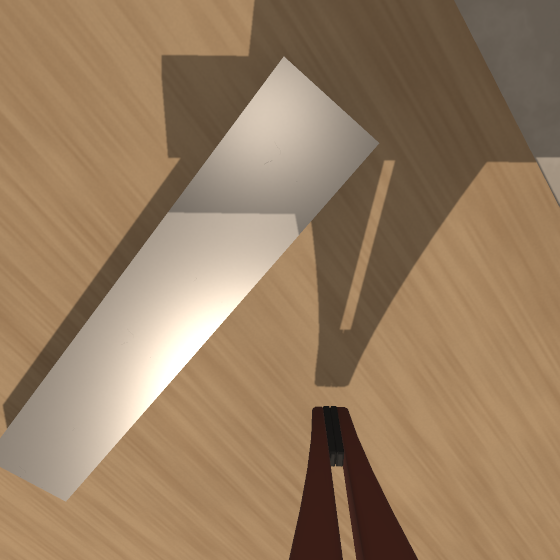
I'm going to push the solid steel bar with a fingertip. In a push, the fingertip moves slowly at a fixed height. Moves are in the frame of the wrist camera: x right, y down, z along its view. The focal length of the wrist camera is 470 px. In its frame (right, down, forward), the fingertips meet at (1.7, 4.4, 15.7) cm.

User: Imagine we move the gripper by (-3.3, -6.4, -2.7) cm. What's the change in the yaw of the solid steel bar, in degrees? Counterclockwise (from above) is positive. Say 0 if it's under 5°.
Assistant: 18

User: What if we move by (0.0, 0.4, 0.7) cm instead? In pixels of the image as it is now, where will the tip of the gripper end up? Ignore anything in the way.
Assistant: (327, 418)
